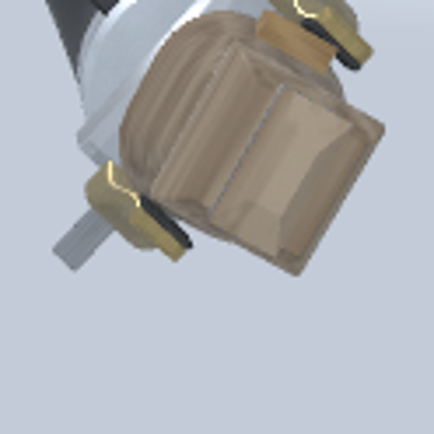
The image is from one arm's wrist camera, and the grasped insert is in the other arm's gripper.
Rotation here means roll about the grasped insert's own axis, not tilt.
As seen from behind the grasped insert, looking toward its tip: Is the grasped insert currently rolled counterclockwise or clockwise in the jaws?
Clockwise

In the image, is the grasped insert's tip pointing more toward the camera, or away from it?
Toward

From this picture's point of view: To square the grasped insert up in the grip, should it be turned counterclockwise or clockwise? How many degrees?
14.1° clockwise
